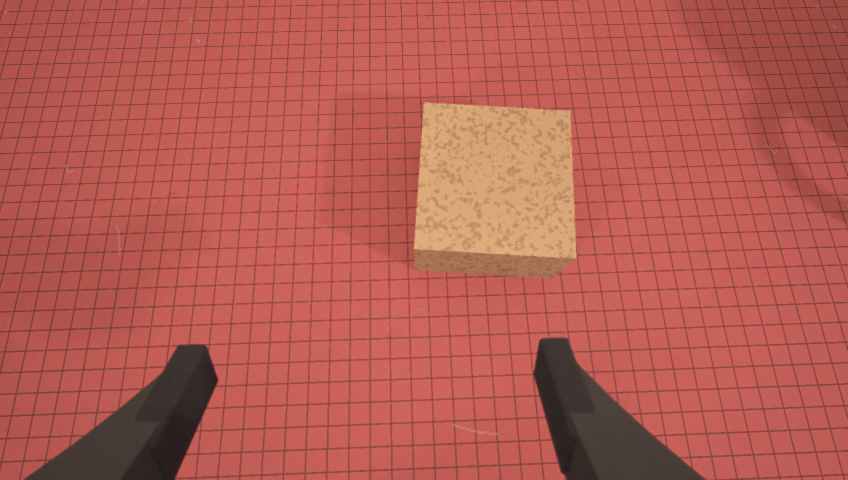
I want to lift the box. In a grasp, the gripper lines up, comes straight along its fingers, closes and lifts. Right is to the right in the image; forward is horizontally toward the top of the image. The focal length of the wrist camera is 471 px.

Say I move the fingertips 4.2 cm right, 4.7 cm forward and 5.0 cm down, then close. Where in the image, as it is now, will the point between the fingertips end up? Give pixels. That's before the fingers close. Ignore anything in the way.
[506, 234]

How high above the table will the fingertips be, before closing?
3.9 cm

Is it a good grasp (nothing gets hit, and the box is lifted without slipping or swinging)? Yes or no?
No

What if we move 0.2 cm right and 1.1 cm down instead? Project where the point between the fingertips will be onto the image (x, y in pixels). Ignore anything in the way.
[388, 362]

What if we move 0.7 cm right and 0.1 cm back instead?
[403, 361]

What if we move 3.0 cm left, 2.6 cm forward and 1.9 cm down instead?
[280, 272]

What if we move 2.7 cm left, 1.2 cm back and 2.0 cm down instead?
[278, 409]
